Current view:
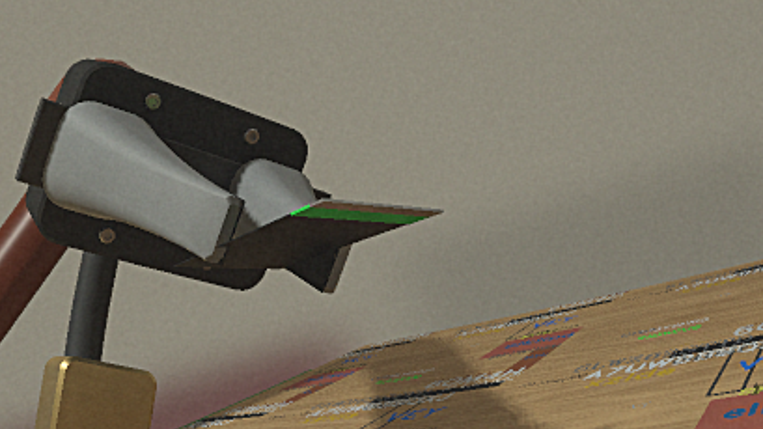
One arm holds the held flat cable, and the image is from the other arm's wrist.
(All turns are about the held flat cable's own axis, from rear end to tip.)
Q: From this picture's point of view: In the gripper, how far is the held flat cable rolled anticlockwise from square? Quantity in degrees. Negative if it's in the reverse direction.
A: 13
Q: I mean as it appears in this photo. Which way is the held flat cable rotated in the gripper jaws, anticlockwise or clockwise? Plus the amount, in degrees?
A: anticlockwise, 13°
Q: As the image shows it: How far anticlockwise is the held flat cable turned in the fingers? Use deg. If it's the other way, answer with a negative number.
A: 13
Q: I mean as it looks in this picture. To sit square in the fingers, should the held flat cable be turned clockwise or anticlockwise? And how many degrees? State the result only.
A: clockwise, 13°
